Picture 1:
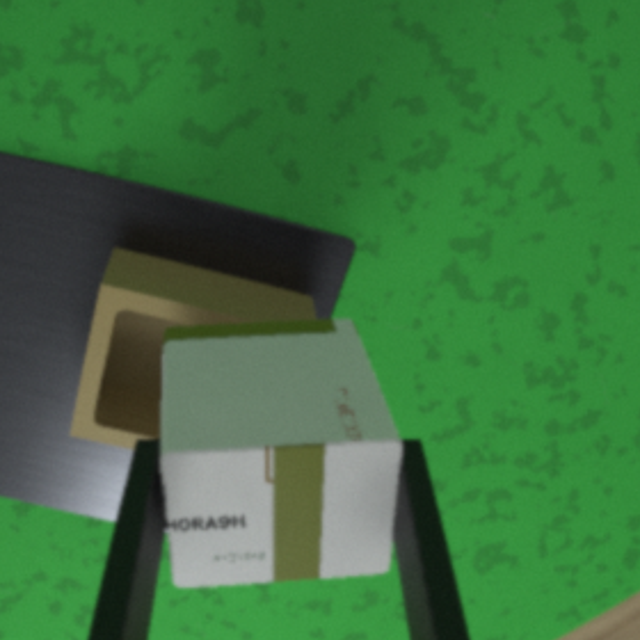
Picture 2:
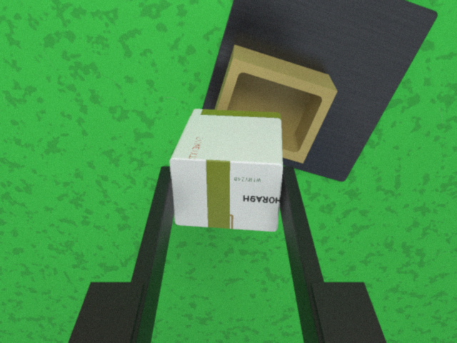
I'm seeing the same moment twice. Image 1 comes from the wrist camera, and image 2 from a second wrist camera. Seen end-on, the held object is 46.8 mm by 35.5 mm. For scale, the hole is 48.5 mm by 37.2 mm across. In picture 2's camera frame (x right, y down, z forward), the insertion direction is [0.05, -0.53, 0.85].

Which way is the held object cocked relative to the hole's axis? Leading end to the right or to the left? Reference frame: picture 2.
Right
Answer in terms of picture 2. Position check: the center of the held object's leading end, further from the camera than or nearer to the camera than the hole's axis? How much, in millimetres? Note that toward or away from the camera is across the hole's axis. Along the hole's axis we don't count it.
8.1 mm further
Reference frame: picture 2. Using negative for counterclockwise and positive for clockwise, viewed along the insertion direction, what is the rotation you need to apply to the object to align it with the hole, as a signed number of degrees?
+17°
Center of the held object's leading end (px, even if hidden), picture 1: [260, 384]
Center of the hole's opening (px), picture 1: [189, 388]
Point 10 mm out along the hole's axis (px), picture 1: [188, 406]
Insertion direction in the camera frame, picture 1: [-0.05, -0.55, 0.83]
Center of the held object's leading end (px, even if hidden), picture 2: [236, 140]
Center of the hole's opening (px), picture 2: [270, 114]
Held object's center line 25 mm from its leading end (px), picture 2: [231, 163]
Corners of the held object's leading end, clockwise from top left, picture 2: [193, 109], [280, 113], [276, 169], [195, 165]
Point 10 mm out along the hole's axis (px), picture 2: [271, 122]
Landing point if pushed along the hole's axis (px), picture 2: [236, 128]
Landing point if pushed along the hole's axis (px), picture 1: [258, 356]
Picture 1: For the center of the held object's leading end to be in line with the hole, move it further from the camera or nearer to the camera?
Further
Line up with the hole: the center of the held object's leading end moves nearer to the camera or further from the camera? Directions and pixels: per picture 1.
Further
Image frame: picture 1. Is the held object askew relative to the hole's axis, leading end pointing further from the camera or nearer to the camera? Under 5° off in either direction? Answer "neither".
neither
